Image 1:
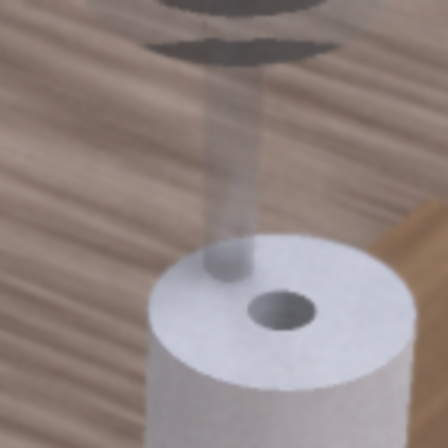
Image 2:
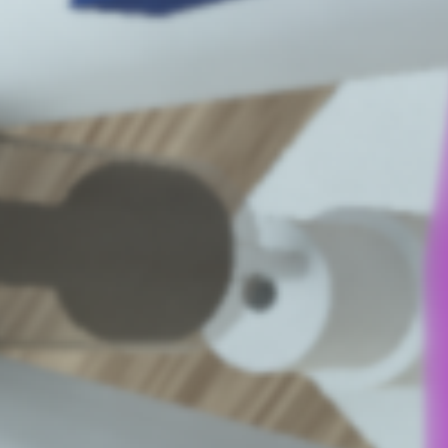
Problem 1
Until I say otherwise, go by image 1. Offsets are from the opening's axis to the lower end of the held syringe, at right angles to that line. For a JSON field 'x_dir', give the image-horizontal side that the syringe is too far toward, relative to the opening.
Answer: left

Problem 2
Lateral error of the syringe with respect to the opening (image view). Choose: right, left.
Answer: Left

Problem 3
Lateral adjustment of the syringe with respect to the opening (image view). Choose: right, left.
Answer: Right

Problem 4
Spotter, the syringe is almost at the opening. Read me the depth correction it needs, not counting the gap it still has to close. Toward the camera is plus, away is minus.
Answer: +3.8 mm

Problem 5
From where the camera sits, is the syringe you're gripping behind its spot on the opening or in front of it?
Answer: Behind
